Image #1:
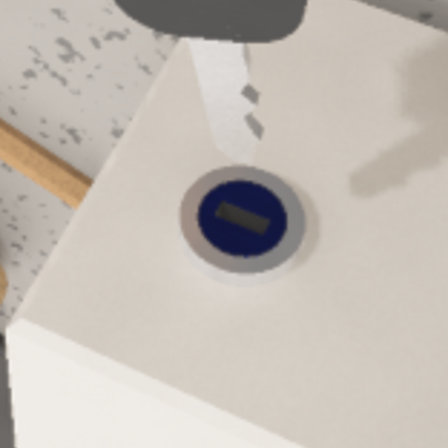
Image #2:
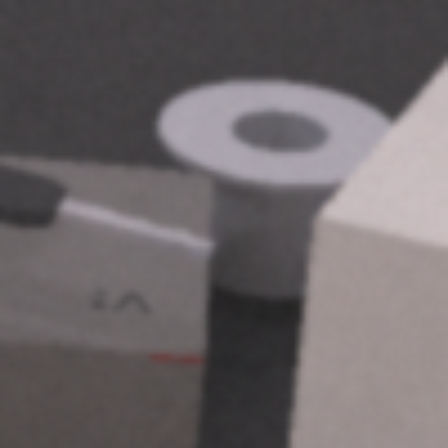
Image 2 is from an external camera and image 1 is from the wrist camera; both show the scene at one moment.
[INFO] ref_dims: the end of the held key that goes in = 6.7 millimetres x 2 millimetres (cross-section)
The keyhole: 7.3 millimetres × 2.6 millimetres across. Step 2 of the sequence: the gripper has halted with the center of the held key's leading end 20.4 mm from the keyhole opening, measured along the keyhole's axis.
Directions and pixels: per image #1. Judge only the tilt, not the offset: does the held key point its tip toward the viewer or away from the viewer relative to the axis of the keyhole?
away

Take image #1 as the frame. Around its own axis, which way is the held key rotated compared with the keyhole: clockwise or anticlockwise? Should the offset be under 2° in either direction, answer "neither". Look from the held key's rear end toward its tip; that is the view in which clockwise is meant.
anticlockwise

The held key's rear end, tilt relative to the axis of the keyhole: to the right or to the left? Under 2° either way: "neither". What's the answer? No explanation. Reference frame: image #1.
left

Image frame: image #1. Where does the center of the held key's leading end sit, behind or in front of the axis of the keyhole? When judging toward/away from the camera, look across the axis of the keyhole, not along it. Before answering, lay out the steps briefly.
Image #1: tip at [245, 156], keyhole at [242, 218]
Image #2: tip at [211, 250], keyhole at [323, 304]
Let g be the gap along the axis, d the offset away from image #1's camera, and s the offset to the right in image #1
s ≈ -0.5 mm
In image #1 it looks 7.6 mm out along the axis: 0.55 g + 0.83 d = 7.6
In image #2 it looks 20.1 mm out along the axis: 0.97 g - 0.05 d - 0.24 s = 20.1
Solving: g = 20.4 mm, d = -4.3 mm
=> in front
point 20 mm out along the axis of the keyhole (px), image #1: [253, 131]
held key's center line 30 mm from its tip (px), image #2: [38, 203]
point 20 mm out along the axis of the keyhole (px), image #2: [210, 276]
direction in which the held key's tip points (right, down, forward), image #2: [0.96, 0.25, -0.08]
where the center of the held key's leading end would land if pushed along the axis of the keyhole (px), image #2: [327, 279]
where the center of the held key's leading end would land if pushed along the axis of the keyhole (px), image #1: [235, 244]
